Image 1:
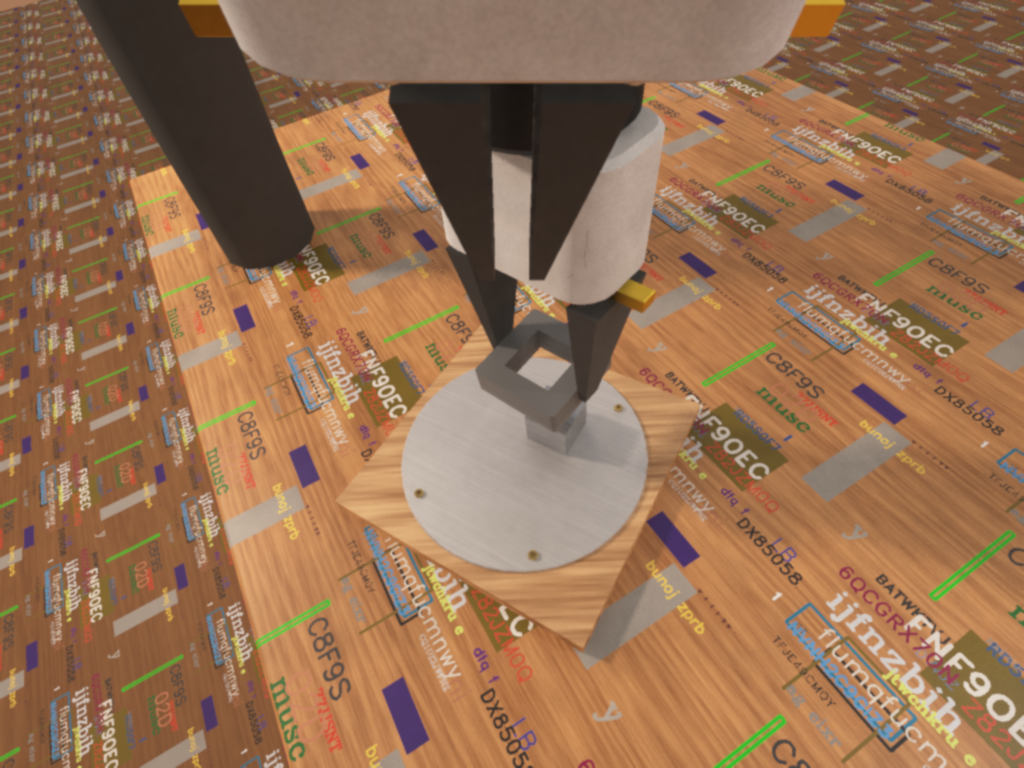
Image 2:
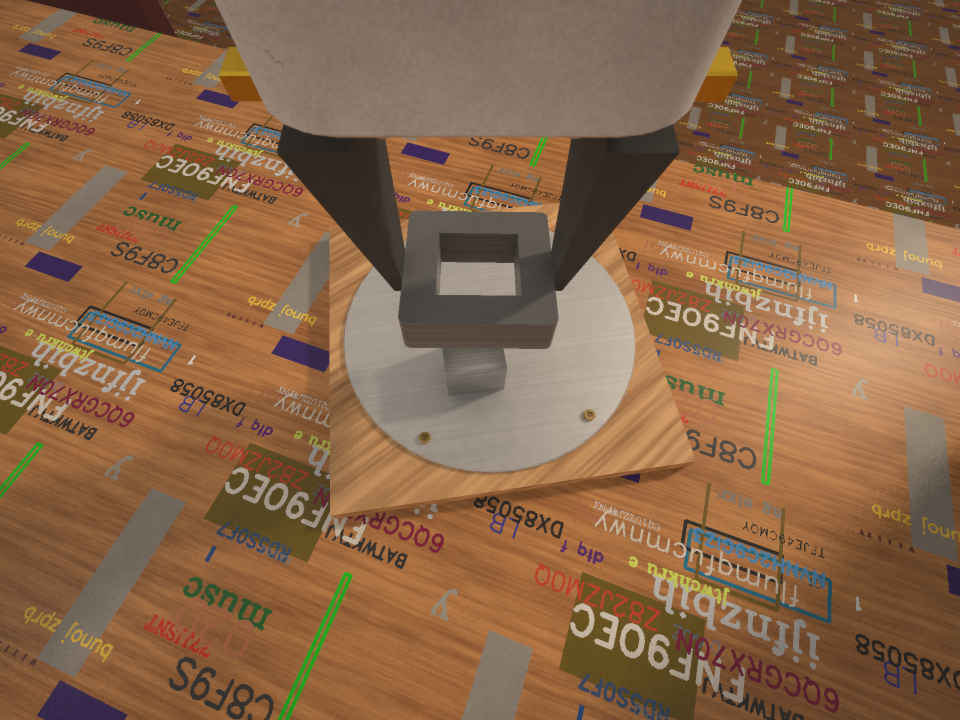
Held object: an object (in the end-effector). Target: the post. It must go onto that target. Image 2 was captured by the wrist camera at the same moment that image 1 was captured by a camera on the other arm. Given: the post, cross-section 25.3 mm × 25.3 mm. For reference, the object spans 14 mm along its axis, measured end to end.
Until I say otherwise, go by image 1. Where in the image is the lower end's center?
(545,376)
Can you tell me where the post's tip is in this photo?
(555,409)
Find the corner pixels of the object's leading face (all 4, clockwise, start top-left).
(536,325), (613,364), (555,434), (478,387)
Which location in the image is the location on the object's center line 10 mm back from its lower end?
(543,364)
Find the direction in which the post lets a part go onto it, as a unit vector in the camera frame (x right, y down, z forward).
[0.09, 0.61, 0.78]
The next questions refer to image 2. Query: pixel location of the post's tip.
(472,345)
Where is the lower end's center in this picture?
(477,290)
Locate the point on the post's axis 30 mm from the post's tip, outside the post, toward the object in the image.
(472,304)
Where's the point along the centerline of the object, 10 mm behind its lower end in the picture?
(478,271)
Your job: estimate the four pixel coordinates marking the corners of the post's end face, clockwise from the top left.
(439,323), (497,316), (507,368), (445,376)
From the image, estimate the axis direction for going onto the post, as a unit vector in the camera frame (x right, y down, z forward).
[-0.01, 0.43, 0.90]
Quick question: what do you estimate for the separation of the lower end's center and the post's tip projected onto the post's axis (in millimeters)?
32.3 mm
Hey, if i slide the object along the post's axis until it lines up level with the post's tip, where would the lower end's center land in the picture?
(477,336)
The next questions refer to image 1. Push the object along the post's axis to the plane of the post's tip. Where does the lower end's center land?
(548,412)
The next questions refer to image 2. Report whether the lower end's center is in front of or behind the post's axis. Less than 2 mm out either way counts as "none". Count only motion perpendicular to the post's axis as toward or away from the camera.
behind
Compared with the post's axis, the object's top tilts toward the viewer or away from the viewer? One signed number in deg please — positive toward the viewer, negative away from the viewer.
-4
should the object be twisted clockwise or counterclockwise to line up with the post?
counterclockwise
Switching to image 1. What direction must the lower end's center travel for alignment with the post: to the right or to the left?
right
